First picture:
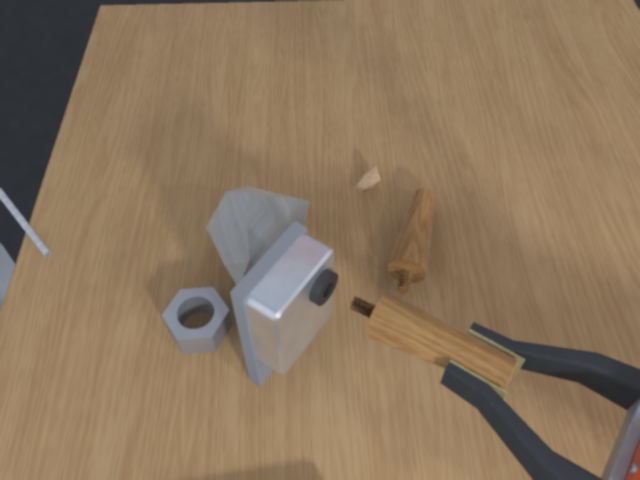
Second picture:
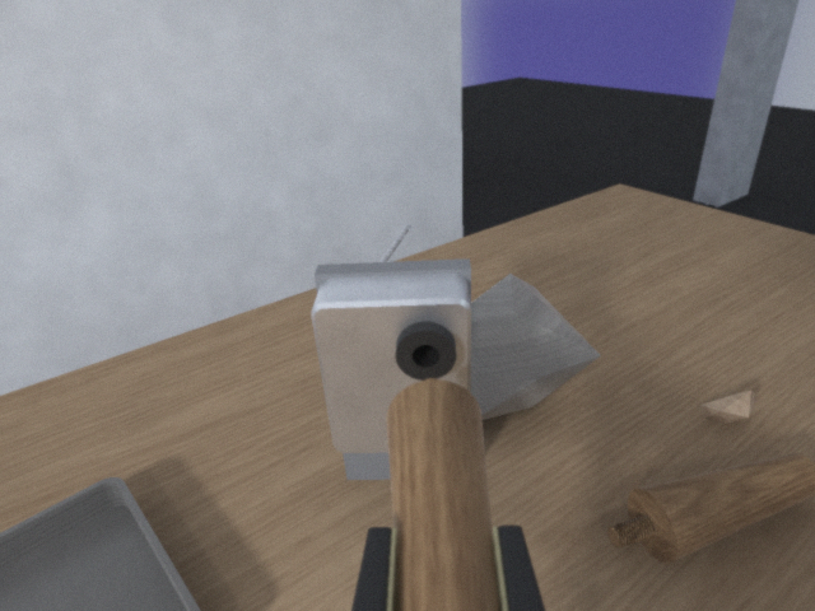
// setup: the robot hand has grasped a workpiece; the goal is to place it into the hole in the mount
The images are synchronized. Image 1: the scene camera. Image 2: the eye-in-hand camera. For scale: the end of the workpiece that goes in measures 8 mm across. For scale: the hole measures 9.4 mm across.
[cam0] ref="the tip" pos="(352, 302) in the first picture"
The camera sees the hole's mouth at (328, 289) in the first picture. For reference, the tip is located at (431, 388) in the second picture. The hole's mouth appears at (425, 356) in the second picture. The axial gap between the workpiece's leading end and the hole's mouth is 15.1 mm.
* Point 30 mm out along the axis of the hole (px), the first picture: (374, 316)
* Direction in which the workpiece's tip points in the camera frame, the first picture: [-0.84, -0.36, 0.40]
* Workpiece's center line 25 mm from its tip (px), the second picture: (435, 439)
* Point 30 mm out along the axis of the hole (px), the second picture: (425, 416)
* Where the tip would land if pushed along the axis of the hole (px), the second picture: (431, 359)
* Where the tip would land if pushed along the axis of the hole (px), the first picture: (329, 289)

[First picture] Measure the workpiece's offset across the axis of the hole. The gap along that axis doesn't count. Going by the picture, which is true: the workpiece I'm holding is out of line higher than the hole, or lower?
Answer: higher

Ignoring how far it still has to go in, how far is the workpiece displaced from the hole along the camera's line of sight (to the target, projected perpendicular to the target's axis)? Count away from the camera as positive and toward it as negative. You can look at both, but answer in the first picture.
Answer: +2 mm

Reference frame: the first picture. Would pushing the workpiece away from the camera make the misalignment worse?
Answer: Yes

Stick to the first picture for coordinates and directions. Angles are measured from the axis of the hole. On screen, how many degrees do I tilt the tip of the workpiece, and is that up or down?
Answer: 4.5°, up

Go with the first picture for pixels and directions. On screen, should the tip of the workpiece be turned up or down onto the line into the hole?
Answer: up

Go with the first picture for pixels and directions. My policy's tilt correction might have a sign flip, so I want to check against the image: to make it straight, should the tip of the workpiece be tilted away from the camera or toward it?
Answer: The tip should be tilted toward the camera.

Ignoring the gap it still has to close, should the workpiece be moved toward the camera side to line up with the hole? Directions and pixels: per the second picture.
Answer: Yes

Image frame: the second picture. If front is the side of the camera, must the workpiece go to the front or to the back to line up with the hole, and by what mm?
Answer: To the front, 1 mm.
